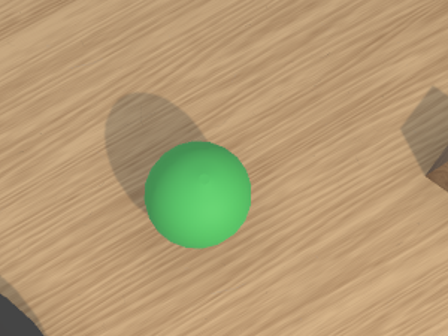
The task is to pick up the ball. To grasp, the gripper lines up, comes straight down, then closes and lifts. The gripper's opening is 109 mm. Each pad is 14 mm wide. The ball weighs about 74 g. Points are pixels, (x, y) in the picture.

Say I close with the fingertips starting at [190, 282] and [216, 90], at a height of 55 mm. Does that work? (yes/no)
no
